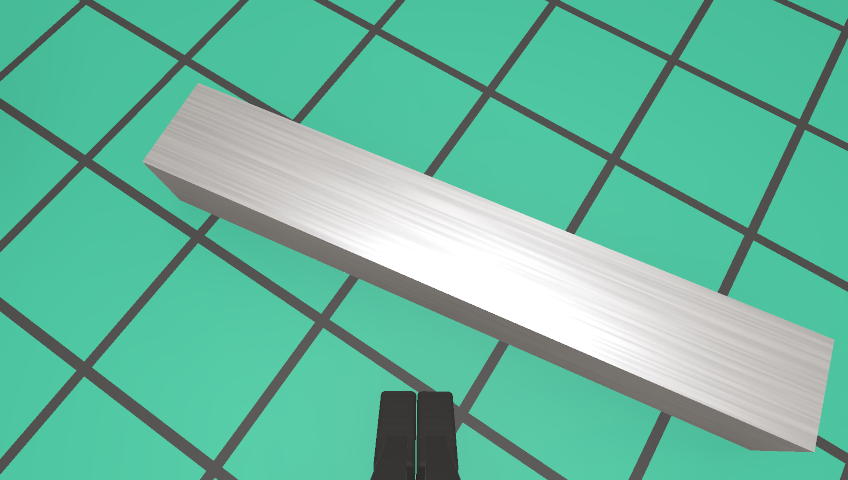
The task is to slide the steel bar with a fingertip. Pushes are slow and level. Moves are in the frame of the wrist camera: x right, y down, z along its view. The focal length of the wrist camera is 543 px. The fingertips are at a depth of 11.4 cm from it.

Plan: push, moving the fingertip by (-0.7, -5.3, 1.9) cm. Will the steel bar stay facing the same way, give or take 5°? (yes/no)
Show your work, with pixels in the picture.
The push goes from (416, 419) to (391, 179).
In the picture, it goes mostly up.
The center of mass is at (466, 261).
The push's line passes left of the center of mass.
Pushing up, left of the center of mass, turns it clockwise.
Answer: no
